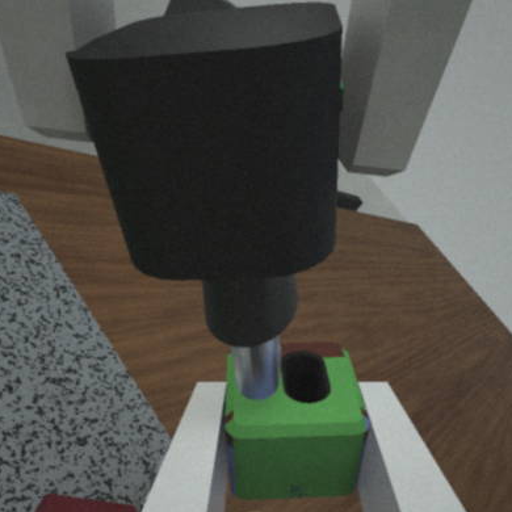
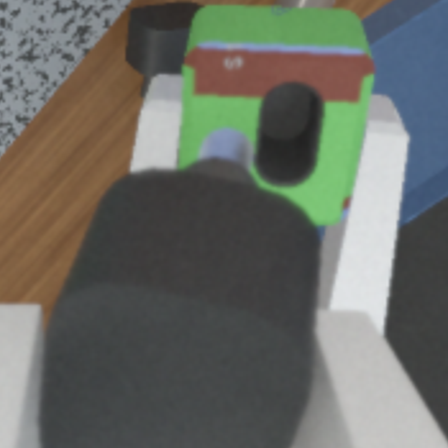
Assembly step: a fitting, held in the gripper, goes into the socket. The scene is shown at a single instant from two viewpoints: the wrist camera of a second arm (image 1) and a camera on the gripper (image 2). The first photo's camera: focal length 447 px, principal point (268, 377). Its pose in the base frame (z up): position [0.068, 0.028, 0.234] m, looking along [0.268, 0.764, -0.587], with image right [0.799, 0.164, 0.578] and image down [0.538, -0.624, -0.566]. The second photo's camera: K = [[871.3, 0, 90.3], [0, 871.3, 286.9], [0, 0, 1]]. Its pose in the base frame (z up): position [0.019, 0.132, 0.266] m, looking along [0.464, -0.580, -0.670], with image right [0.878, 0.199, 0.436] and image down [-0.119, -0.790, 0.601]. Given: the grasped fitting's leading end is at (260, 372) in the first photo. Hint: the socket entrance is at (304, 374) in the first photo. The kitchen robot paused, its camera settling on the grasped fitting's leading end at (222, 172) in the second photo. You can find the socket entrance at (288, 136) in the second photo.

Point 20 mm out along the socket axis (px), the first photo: (312, 267)
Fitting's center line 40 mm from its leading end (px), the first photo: (225, 77)
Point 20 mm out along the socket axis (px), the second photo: (293, 215)
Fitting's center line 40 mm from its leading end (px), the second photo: (168, 397)
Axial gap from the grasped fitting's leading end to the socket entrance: 4 mm
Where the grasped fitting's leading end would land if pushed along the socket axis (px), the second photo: (223, 158)
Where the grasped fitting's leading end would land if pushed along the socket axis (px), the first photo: (260, 389)

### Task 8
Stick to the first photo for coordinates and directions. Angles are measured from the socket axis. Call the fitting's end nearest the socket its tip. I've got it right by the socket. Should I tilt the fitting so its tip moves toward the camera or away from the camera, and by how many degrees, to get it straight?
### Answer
Tip toward the camera, 4.7°

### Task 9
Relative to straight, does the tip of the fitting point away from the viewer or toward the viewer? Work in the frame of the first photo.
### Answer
away

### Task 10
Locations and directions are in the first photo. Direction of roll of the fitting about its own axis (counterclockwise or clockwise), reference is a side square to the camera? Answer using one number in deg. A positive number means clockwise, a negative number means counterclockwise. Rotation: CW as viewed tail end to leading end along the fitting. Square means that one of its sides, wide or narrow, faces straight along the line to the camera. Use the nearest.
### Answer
9.6

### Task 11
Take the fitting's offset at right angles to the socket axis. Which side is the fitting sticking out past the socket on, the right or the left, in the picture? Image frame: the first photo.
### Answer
left

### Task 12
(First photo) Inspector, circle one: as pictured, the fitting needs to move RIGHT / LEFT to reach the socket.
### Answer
Right

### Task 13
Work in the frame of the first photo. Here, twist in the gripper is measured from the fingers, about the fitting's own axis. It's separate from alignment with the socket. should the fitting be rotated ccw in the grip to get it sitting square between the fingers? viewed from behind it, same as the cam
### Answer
yes

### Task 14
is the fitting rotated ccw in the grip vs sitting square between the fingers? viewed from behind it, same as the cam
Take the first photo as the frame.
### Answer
no

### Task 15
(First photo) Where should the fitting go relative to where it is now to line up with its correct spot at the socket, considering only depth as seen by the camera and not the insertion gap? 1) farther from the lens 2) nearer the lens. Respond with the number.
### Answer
1

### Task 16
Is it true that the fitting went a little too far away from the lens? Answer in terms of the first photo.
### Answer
No

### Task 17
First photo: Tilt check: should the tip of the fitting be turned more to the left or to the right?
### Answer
left

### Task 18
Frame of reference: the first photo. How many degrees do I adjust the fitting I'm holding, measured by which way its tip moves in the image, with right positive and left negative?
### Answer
-4.3°

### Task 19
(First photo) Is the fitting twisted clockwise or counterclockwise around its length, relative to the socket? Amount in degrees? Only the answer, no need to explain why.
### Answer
Clockwise, 7.2°

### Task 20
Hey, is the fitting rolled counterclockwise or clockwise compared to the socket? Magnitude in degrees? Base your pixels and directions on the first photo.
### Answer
Clockwise, 7.2°

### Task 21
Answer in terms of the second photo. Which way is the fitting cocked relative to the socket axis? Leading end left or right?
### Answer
Right
